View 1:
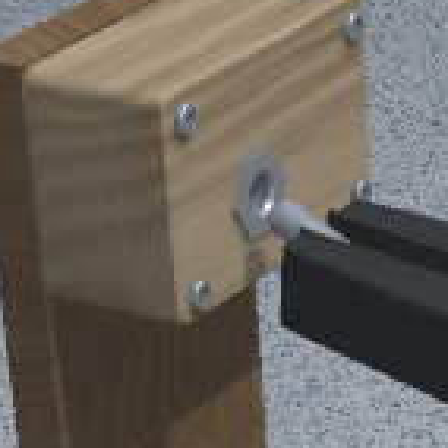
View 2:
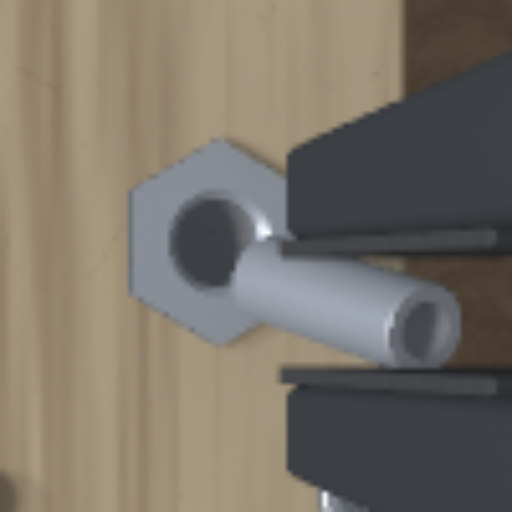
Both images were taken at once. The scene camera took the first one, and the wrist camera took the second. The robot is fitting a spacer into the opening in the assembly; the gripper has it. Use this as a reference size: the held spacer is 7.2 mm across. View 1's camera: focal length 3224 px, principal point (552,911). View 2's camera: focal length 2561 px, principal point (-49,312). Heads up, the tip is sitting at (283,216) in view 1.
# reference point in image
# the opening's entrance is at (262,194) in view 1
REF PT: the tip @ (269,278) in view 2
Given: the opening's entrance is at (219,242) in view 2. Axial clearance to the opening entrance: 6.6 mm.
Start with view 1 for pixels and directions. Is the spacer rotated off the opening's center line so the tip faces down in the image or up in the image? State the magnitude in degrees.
21° up
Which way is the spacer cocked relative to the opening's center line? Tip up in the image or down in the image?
up
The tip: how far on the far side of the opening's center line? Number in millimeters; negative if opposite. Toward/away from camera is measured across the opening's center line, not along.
-1.8
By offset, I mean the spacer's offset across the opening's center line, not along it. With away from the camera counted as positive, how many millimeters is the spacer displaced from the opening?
-1.8 mm
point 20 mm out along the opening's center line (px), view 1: (351,213)
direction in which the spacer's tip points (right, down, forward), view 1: [-0.72, -0.59, 0.37]
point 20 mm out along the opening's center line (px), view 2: (299,235)
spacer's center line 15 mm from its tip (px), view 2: (382,315)
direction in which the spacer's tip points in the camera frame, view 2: [-0.47, -0.21, 0.86]
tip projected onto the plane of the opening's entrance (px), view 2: (243,279)
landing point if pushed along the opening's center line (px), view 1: (253,210)
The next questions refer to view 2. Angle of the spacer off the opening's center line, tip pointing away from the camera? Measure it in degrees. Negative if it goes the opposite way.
-17
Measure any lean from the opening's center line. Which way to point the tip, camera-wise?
Away from the camera.
